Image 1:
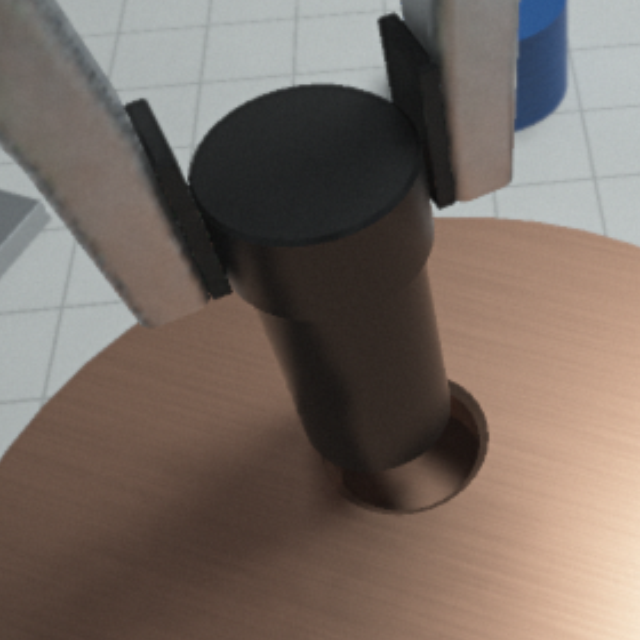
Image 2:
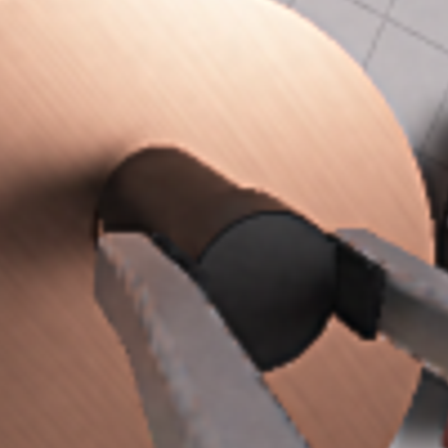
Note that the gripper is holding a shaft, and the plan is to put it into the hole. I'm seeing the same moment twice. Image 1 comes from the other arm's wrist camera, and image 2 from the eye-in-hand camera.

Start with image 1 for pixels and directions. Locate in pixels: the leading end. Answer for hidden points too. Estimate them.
x=379, y=416
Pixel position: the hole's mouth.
x=405, y=440
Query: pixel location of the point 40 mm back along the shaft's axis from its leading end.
x=317, y=200
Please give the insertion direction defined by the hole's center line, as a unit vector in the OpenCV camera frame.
[0.02, 0.56, 0.83]
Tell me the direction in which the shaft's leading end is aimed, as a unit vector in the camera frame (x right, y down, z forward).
[0.02, 0.56, 0.83]
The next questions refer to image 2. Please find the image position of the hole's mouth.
x=157, y=223
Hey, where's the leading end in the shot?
x=153, y=201
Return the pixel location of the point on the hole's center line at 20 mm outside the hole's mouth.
x=200, y=261
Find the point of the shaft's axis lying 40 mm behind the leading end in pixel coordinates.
x=248, y=280
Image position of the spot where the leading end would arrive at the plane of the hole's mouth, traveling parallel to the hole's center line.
x=149, y=198
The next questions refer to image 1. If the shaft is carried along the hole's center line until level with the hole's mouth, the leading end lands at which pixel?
x=381, y=422
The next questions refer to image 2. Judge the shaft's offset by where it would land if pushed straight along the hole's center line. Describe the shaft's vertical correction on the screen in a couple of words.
Move it down
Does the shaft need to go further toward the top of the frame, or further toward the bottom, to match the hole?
Further toward the bottom
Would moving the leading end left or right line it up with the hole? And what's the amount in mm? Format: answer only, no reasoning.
Right, 1.7 mm
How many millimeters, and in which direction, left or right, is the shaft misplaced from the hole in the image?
1.7 mm, left
